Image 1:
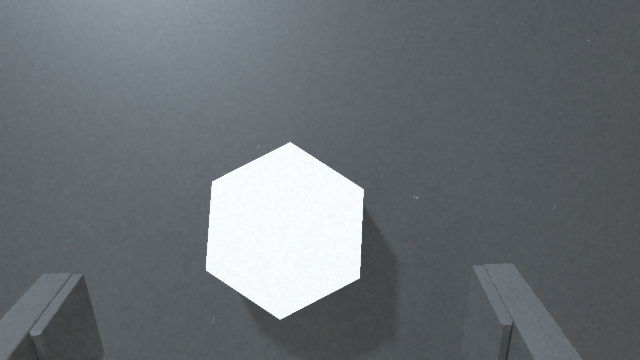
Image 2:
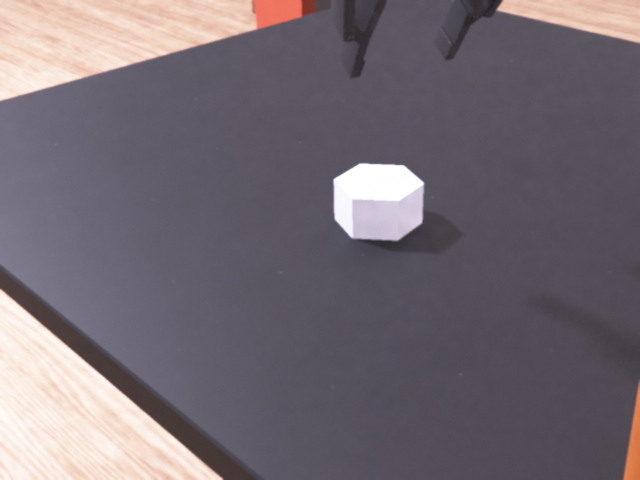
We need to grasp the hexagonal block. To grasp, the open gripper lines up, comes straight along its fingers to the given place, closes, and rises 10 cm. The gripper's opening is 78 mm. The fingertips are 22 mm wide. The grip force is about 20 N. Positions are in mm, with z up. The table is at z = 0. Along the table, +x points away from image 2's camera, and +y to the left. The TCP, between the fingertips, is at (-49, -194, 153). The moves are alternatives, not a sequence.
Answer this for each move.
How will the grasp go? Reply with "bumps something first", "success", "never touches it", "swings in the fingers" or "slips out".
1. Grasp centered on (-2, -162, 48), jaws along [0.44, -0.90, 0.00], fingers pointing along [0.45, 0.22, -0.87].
never touches it
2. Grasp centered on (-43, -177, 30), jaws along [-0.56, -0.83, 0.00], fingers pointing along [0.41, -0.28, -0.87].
success
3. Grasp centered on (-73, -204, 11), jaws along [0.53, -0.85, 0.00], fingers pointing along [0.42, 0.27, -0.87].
slips out
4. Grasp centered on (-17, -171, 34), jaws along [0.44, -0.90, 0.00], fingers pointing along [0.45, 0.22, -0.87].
success
